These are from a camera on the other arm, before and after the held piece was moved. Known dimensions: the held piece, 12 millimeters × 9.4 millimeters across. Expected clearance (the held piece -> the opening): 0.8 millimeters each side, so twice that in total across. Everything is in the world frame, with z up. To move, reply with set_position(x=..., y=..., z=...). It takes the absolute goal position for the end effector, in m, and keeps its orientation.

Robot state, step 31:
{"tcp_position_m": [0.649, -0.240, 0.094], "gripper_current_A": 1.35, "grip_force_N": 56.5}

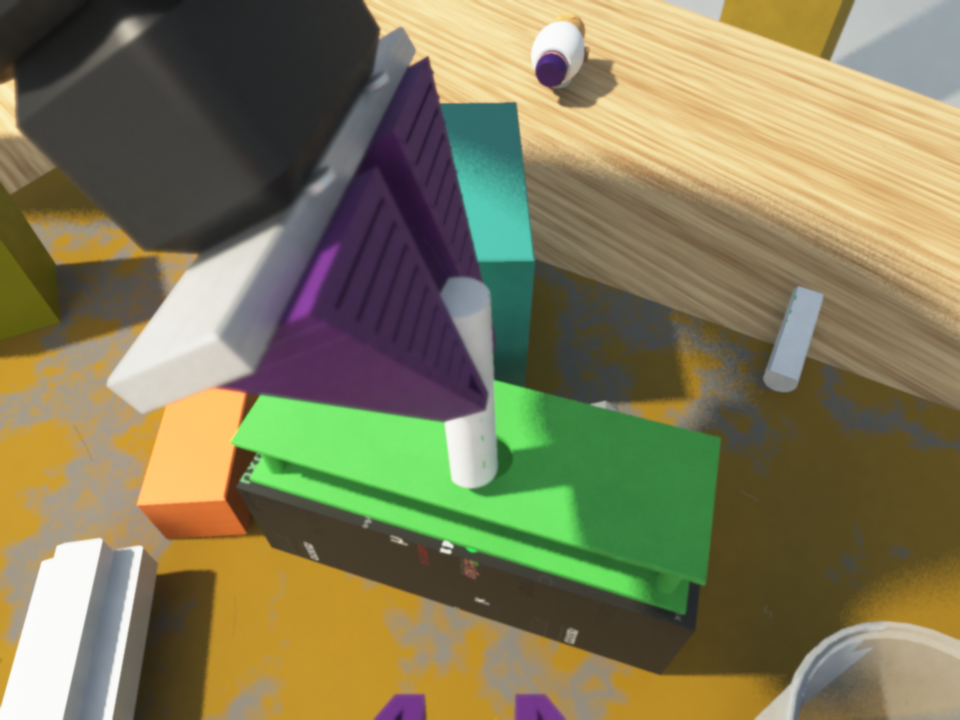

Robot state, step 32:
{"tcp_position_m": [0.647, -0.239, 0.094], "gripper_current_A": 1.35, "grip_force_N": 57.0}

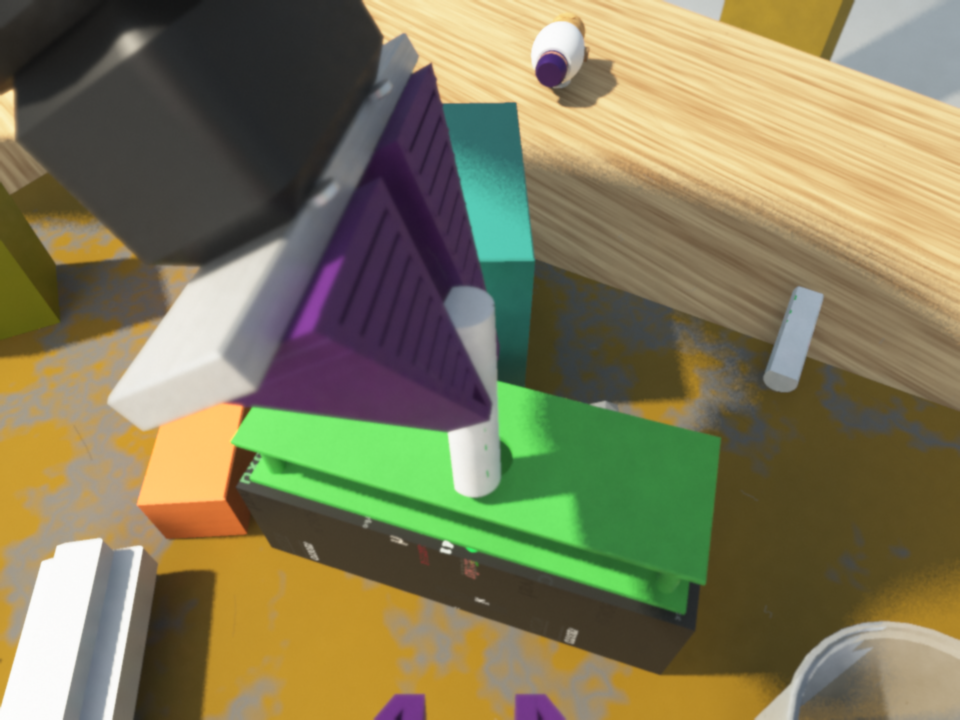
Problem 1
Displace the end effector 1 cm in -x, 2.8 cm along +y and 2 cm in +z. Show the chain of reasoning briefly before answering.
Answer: Now at [0.647, -0.239, 0.094]
Move by [-0.010, 0.028, 0.020]
x: 0.647 - 0.010 = 0.637
y: -0.239 + 0.028 = -0.211
z: 0.094 + 0.020 = 0.114
Answer: set_position(x=0.637, y=-0.211, z=0.114)

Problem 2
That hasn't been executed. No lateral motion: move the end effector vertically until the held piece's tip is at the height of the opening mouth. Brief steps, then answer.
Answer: Now at [0.647, -0.239, 0.094]
Move by [0.000, 0.000, -0.004]
x: 0.647 + 0.000 = 0.647
y: -0.239 + 0.000 = -0.239
z: 0.094 - 0.004 = 0.090
Answer: set_position(x=0.647, y=-0.239, z=0.090)

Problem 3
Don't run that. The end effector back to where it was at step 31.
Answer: set_position(x=0.649, y=-0.240, z=0.094)
